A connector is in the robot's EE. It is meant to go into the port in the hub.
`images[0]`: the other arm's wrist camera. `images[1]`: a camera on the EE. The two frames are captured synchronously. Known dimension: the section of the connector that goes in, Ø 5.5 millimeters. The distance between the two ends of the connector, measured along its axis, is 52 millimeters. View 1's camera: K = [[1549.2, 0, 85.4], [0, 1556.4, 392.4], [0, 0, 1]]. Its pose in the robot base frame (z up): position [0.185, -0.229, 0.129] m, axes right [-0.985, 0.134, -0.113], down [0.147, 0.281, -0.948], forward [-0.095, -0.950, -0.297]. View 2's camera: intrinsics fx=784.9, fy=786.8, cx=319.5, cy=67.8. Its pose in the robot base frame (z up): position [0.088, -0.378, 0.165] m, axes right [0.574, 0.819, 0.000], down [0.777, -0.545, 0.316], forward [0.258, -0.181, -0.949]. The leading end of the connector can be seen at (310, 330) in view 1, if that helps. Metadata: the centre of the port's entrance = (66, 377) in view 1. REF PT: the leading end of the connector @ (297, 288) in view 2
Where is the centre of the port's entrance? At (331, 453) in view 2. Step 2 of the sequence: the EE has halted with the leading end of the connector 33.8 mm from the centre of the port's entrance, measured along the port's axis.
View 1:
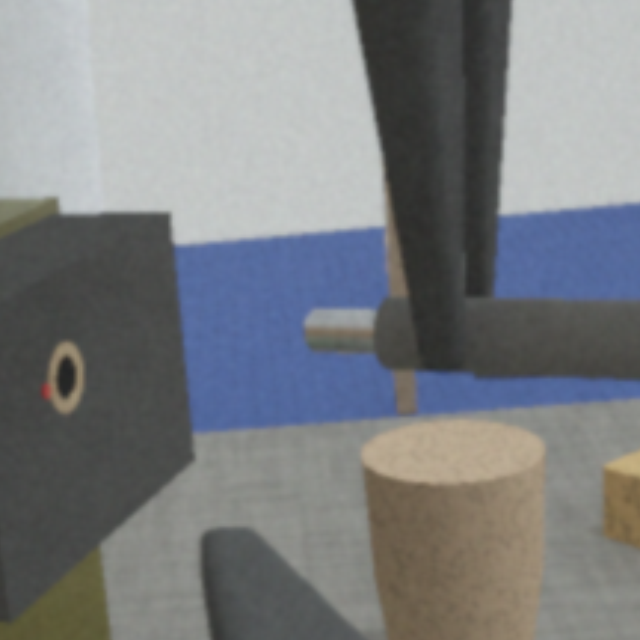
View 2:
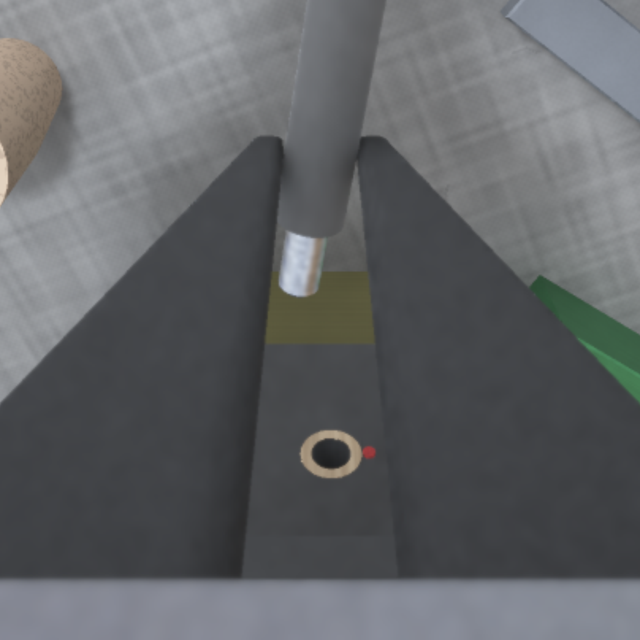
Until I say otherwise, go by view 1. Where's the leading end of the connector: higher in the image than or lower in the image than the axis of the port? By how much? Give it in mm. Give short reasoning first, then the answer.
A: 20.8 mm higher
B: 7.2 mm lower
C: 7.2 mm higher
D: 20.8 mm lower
Tip at (310, 330), port at (66, 377)
Gap along the axis ≈ 33.8 mm
Pushed straight in, it lands at (77, 325)
Its miss has a component of 52.7 px up in the image
Scale that way ≈ 7.32 px/mm
Offset = 52.7 / 7.32 = 7.2 mm
Answer: C
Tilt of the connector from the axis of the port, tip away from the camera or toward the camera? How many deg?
9 deg away
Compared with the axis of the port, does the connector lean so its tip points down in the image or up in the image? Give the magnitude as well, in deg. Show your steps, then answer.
Tip at (310, 330)
30 mm back along its center line: (539, 337)
If it were straight, that would be at (550, 336)
The difference has a component of 2.0 px down in the image
At about 8.57 px/mm, that's 2.0 / 8.57 = 0.2 mm
Its rear end leans asin(0.2 / 30) = 0° that way
Answer: 0 deg
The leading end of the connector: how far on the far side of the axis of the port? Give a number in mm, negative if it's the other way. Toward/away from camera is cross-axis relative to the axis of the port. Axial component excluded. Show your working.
View 1: tip at (310, 330), port at (66, 377)
View 2: tip at (297, 288), port at (331, 453)
Let g be the gap along the axis, d the offset away from view 1's camera, and s the offset downward in view 1
s ≈ -7.2 mm
In view 1 it looks 30.9 mm out along the axis: 0.88 g + 0.48 d + 0.01 s = 30.9
In view 2 it looks -4.7 mm across the axis (right is positive): -0.96 d + 0.29 s = -4.7
Solving: g = 33.7 mm, d = 2.7 mm
Answer: 2.7
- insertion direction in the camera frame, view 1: [-0.88, -0.04, 0.47]
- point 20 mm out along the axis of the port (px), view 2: (331, 345)
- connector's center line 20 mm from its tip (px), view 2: (320, 156)
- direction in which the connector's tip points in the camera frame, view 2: [-0.15, 0.92, 0.35]
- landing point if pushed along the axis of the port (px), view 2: (299, 485)
